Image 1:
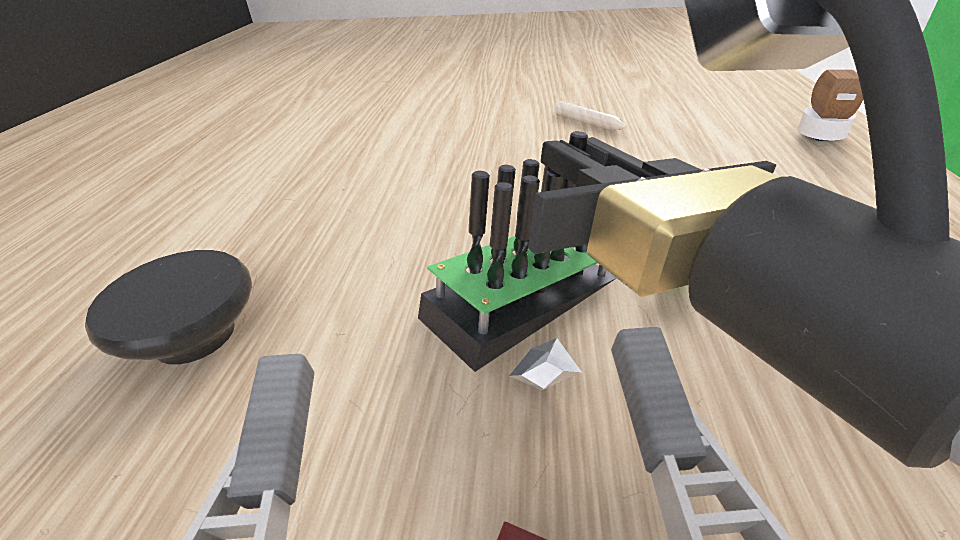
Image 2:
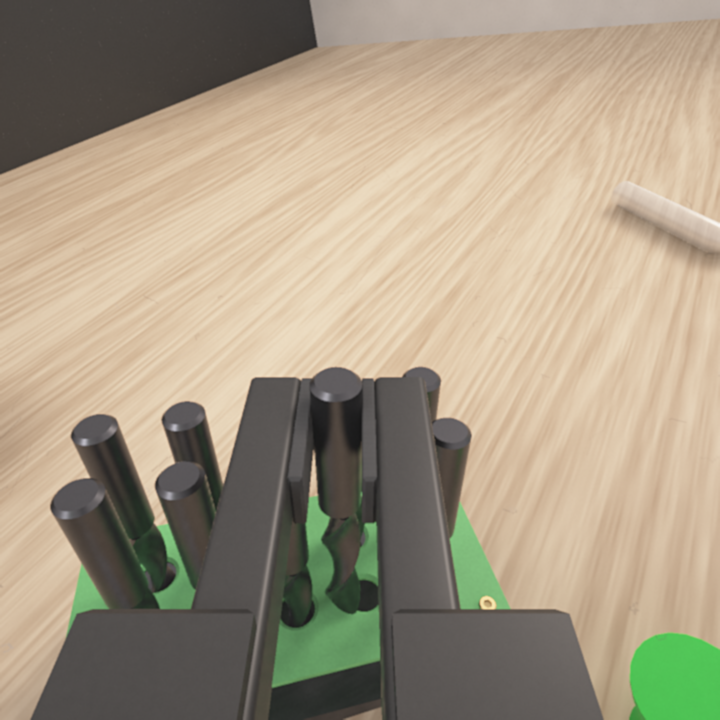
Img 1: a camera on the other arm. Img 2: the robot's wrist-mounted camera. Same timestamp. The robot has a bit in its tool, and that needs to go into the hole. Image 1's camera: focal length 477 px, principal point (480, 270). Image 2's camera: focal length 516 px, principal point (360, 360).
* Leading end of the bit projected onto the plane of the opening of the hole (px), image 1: (556, 259)
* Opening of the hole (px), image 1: (561, 255)
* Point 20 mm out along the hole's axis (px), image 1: (567, 225)
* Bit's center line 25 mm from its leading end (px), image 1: (563, 220)
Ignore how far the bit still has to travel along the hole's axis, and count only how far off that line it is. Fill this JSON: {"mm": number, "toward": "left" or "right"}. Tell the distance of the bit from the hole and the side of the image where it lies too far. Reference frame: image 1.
{"mm": 2.7, "toward": "left"}
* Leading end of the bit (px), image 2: (342, 601)
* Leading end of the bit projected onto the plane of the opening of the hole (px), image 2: (342, 602)
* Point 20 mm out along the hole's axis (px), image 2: (364, 547)
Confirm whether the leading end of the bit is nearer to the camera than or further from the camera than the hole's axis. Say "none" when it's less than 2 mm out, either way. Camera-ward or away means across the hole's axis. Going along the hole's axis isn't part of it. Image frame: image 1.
Nearer
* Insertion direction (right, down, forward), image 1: [-0.07, 0.84, 0.53]
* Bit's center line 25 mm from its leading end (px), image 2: (340, 544)
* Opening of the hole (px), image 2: (363, 593)
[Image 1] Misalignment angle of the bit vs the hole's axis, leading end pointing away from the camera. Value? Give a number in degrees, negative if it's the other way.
0
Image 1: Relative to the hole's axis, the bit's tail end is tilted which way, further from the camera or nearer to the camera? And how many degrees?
0 degrees
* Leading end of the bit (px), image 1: (556, 259)
